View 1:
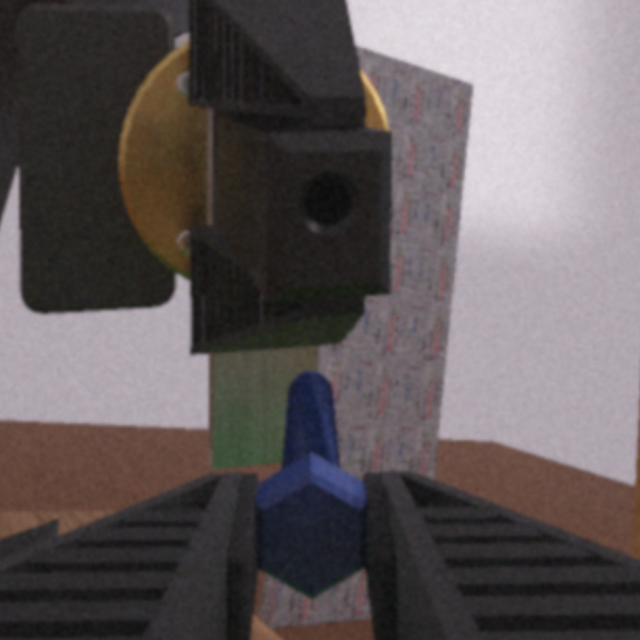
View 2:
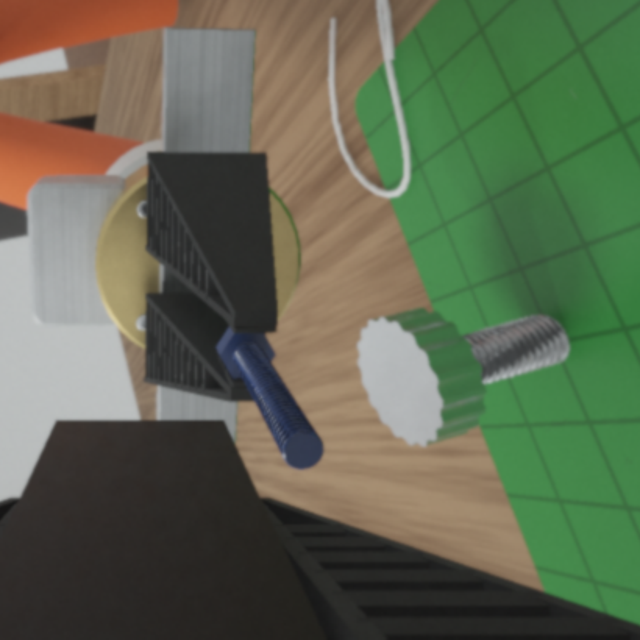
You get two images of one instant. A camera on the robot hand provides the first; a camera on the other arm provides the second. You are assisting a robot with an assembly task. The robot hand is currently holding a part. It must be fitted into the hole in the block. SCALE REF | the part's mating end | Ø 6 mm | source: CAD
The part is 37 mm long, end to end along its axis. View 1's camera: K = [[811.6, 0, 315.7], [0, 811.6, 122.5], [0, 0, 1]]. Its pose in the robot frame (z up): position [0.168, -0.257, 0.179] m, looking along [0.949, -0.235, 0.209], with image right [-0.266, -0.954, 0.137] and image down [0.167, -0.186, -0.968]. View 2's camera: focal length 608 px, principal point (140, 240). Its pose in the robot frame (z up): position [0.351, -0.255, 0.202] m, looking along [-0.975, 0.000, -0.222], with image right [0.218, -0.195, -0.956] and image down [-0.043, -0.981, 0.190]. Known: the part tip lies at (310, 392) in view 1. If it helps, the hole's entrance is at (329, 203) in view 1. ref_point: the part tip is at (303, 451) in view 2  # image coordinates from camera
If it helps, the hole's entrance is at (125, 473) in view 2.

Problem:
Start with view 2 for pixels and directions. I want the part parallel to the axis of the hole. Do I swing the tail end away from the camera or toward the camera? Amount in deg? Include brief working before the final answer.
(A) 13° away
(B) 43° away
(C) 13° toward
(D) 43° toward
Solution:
Leading end at (303, 451)
30 mm back along its center line: (251, 361)
If it were straight, that would be at (260, 395)
The difference has a component of 36.7 px toward the camera
At about 5.39 px/mm, that's 36.7 / 5.39 = 6.8 mm
Its tail end leans asin(6.8 / 30) = 13° that way, so its leading end points away from the camera
=> A
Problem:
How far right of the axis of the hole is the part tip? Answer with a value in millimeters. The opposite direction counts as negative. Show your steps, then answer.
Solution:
Leading end at (303, 451), hole at (125, 473)
Gap along the axis ≈ 0.7 mm
Pushed straight in, it lands at (305, 453)
Its miss has a component of 176.9 px right
Scale that way ≈ 7.38 px/mm
Offset = 176.9 / 7.38 = 24.0 mm
=> +24.0
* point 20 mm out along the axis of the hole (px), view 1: (376, 231)
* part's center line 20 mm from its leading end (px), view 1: (310, 455)
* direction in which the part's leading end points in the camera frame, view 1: [-0.01, 0.01, 1.00]
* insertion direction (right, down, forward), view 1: [-0.23, -0.05, 0.97]
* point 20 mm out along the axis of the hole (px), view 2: (128, 427)
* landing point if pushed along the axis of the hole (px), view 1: (309, 390)
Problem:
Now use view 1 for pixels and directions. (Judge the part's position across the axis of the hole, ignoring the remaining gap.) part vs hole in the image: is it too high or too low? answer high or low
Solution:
low
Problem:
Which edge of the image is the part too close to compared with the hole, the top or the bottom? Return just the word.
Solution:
bottom
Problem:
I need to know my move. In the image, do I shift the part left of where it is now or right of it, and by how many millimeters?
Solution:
Right of it, 2.7 mm
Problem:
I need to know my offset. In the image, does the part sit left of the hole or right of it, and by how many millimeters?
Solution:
Left of it, 2.7 mm
